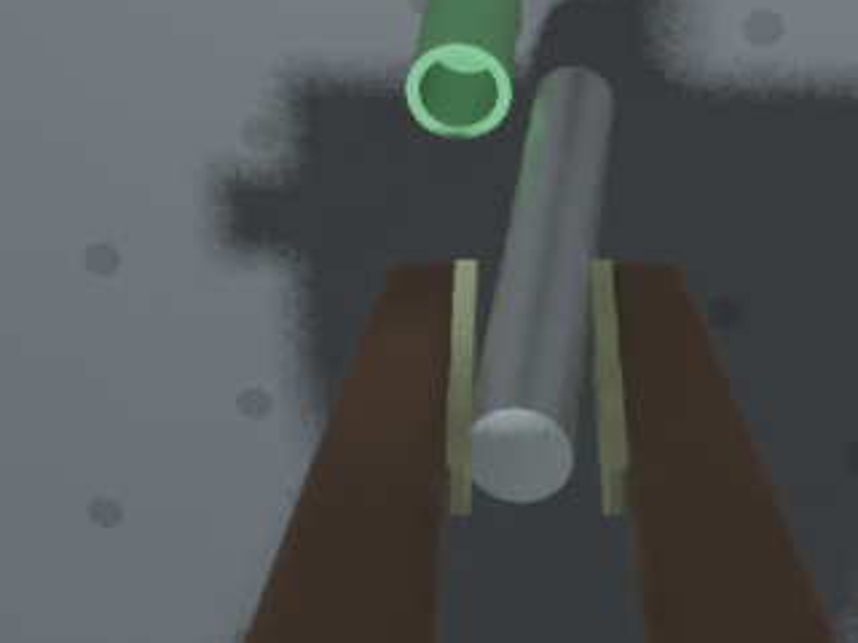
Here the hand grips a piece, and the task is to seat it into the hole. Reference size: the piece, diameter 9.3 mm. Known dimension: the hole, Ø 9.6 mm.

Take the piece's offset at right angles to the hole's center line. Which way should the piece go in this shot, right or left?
It should go left.

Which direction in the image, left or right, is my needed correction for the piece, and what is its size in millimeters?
Left, 13.8 mm

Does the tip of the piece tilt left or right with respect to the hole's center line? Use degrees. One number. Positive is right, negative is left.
3

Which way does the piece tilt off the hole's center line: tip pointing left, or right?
right
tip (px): (573, 102)
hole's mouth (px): (458, 91)
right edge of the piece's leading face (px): (612, 107)
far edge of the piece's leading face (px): (569, 136)
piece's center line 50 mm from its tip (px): (537, 332)
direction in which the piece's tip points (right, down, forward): [0.10, -0.35, 0.93]
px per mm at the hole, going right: 8.4
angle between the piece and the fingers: 6°
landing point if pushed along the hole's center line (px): (574, 98)
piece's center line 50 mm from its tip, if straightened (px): (565, 340)
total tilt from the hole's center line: 3°
